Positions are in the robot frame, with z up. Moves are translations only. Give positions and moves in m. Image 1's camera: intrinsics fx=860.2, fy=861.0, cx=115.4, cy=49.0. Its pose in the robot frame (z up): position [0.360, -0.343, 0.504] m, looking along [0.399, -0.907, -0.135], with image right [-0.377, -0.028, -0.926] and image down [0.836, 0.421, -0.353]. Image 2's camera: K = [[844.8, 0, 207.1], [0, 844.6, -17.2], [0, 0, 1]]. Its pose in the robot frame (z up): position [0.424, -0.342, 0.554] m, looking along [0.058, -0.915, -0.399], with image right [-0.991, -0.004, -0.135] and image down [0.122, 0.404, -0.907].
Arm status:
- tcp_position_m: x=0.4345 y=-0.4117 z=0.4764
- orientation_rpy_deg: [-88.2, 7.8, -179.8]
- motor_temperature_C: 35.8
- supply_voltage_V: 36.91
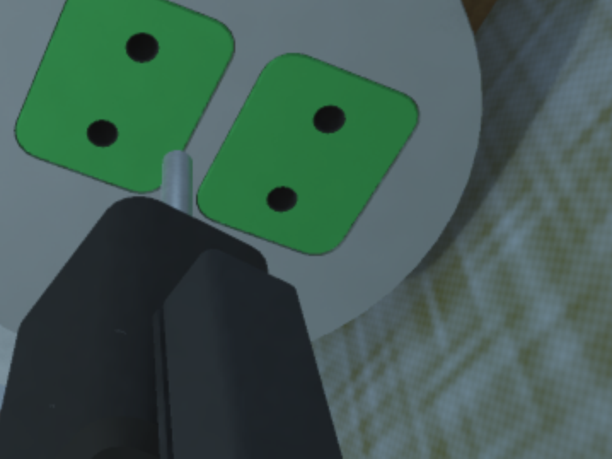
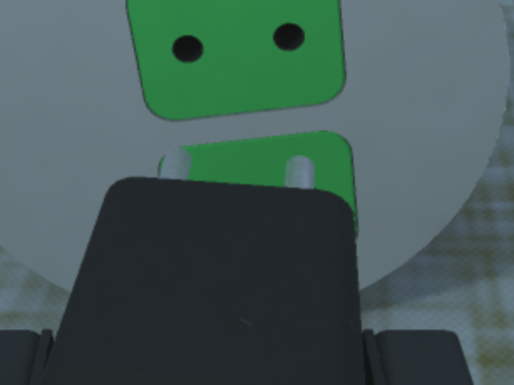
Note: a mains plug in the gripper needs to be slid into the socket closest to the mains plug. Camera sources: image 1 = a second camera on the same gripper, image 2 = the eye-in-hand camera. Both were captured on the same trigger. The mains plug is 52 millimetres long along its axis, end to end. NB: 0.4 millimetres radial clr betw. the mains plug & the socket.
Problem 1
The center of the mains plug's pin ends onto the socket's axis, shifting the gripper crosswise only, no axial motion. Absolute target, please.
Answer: x=0.4331 y=-0.4117 z=0.4813
